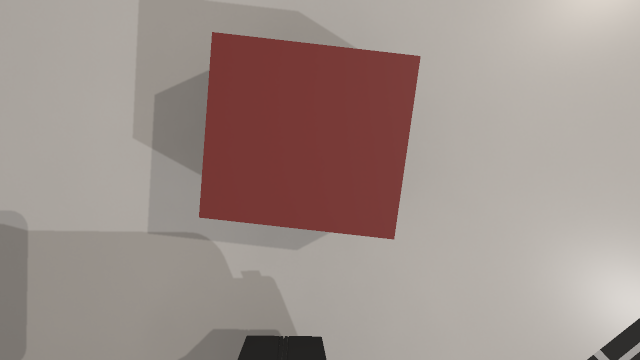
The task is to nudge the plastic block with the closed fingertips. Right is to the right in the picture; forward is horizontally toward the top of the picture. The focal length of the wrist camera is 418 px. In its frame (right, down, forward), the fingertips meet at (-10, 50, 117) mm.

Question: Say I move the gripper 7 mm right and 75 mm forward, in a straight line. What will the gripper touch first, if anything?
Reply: The plastic block

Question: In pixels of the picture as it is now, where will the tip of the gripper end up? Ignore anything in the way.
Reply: (310, 86)

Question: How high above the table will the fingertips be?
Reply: 13 mm
